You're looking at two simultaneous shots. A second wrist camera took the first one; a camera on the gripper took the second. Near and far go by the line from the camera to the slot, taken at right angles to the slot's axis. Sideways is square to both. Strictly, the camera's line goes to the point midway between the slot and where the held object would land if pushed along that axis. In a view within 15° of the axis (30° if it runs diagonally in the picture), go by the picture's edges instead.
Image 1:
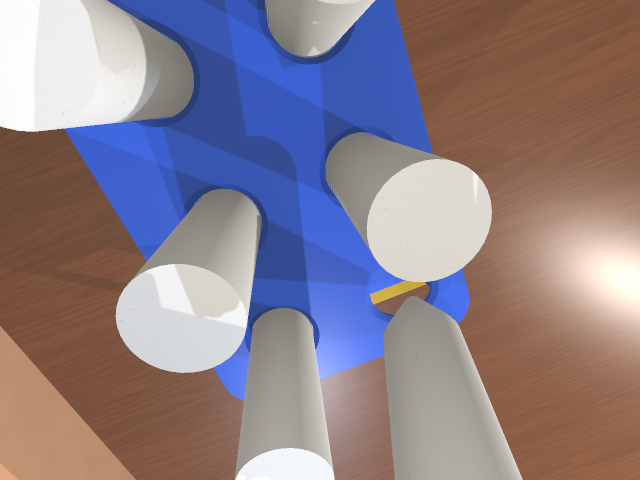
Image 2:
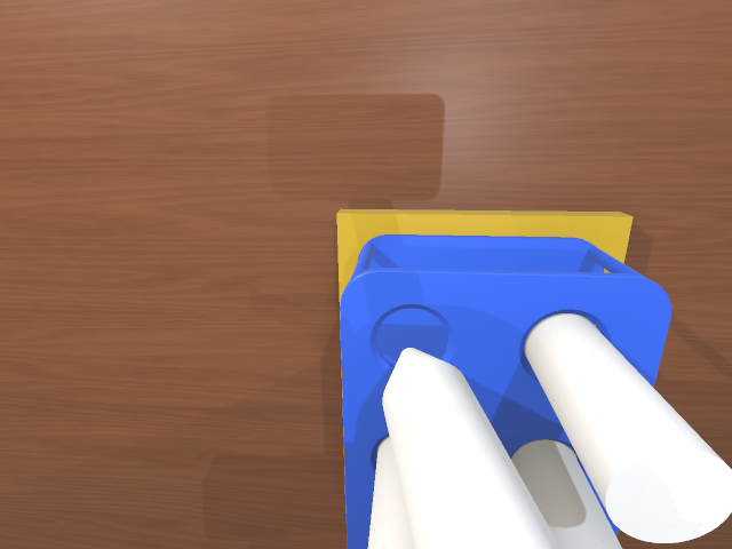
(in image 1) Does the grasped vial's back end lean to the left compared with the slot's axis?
Yes

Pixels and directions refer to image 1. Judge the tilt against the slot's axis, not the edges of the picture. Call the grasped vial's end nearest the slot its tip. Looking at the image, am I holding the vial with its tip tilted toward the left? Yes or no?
No

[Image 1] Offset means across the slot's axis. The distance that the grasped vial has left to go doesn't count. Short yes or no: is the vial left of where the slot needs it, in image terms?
No

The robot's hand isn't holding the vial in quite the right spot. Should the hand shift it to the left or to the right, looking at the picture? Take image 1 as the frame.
It should shift it to the left.
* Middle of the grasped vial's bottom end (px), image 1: (412, 303)
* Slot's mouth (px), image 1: (402, 291)
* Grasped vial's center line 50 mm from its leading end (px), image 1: (441, 422)
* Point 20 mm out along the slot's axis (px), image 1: (422, 320)
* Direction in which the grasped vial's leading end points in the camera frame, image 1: [0.10, -0.38, 0.92]
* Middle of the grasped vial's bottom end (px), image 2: (409, 355)
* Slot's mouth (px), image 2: (412, 343)
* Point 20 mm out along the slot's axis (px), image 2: (412, 376)
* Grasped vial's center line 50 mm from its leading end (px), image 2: (461, 490)
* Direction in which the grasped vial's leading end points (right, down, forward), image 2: [-0.11, -0.35, 0.93]
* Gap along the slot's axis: 8.7 mm
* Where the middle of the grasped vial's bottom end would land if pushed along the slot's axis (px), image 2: (409, 342)
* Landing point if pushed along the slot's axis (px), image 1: (404, 291)
